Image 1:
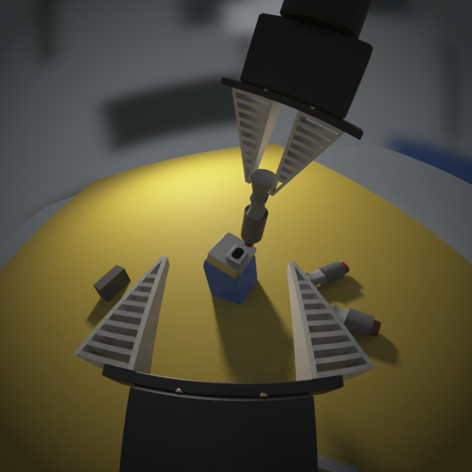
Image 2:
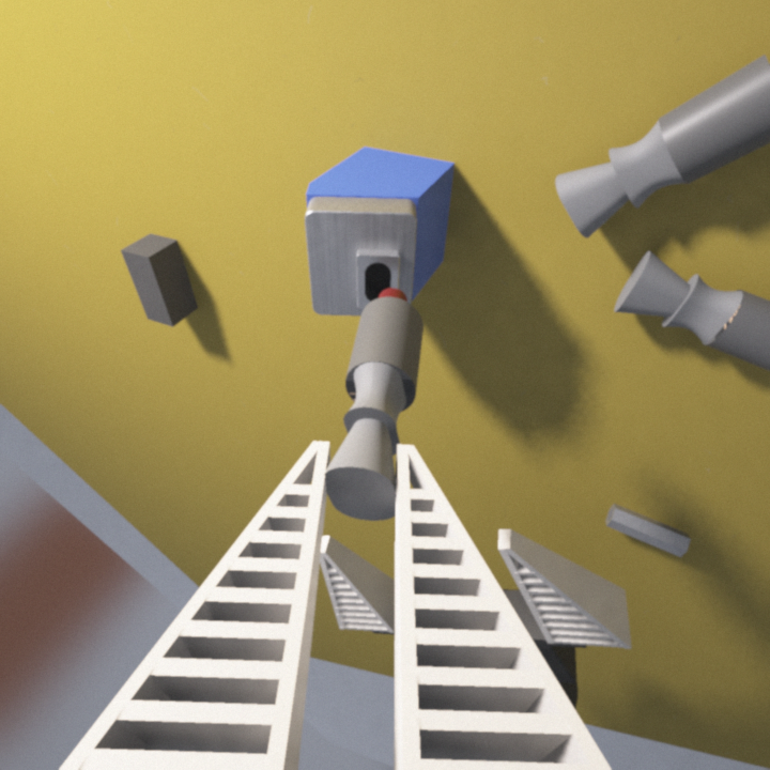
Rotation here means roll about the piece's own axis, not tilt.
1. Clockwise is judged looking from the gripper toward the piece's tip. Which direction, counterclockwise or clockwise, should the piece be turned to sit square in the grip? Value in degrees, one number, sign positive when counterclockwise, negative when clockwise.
-12
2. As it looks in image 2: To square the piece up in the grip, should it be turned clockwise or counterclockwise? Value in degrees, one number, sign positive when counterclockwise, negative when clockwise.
-12
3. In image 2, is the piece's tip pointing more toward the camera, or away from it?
Away
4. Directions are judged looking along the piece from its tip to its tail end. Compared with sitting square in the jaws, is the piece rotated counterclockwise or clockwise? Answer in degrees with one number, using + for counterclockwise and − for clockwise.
-12
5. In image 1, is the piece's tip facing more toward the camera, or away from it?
Away
